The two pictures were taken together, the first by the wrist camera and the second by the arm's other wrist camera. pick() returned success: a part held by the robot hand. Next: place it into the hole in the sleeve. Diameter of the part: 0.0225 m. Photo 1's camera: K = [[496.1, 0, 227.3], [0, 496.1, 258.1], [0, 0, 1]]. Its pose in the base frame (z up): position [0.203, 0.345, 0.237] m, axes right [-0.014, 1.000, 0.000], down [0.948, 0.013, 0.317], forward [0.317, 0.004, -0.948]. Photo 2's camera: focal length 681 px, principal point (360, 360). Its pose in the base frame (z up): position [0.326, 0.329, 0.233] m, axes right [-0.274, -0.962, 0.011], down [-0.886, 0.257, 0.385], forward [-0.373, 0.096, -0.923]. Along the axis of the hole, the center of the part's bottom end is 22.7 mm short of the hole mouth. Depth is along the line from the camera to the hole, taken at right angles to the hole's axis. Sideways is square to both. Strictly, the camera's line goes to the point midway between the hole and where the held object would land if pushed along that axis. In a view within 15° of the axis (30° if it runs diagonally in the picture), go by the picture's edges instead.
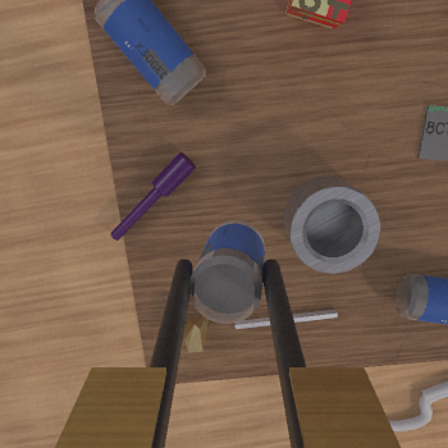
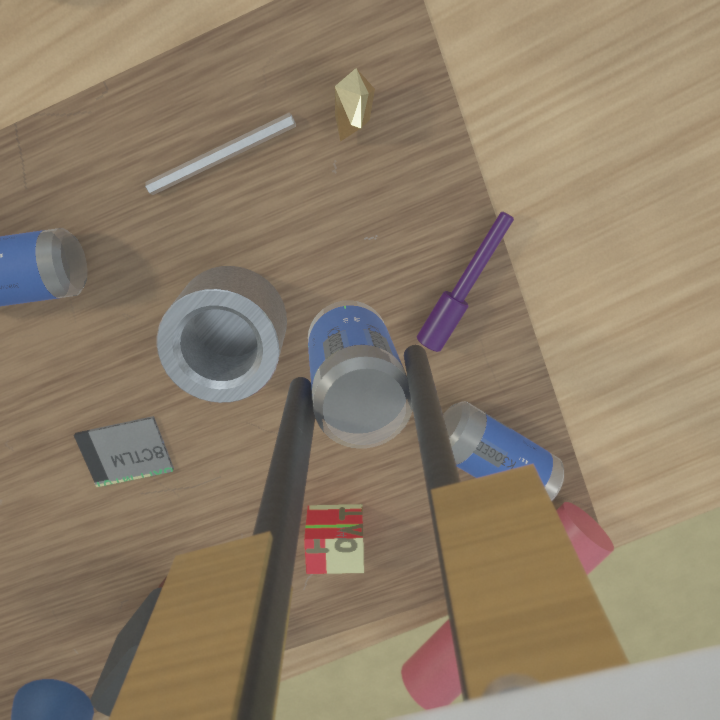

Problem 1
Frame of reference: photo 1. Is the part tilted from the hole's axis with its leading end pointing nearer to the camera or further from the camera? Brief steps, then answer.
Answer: Leading end at (236, 246)
30 mm back along its center line: (229, 273)
If it were straight, that would be at (237, 273)
The difference has a component of 3.3 px nearer to the camera
At about 2.83 px/mm, that's 3.3 / 2.83 = 1.2 mm
Its rear end leans asin(1.2 / 30) = 2° that way, so its leading end points further from the camera
=> Further

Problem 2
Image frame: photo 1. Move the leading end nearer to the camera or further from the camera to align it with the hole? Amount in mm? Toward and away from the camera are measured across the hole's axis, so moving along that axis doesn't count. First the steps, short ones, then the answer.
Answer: Photo 1: leading end at (236, 246), hole at (335, 231)
Photo 2: leading end at (347, 336), hole at (217, 348)
Let g be the gap along the axis, d the offset away from photo 1's camera, and s the offset to the right in photo 1
s ≈ -40.0 mm
In photo 1 it looks -18.5 mm out along the axis: 0.33 g + 0.91 d + 0.25 s = -18.5
In photo 2 it looks -18.8 mm out along the axis: 0.41 g - 0.33 d + 0.85 s = -18.8
Solving: g = 22.9 mm, d = -17.6 mm
=> Further, 17.6 mm

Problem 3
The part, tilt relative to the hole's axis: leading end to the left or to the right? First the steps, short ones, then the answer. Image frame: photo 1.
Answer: Leading end at (236, 246)
30 mm back along its center line: (229, 273)
If it were straight, that would be at (237, 273)
The difference has a component of 7.4 px to the left
At about 2.96 px/mm, that's 7.4 / 2.96 = 2.5 mm
Its rear end leans asin(2.5 / 30) = 5° that way, so its leading end points to the right
=> Right

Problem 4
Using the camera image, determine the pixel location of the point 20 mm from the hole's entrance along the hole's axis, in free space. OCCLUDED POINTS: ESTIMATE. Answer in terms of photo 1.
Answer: (346, 245)

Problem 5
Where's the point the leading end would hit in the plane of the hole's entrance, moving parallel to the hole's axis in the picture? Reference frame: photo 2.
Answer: (347, 311)

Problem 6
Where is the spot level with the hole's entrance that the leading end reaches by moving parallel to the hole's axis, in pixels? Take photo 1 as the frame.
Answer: (235, 231)
